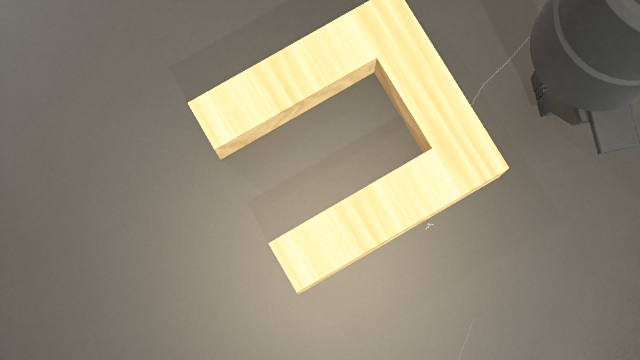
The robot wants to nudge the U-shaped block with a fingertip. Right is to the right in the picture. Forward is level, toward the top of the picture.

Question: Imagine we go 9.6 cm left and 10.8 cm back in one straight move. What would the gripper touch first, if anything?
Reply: The U-shaped block
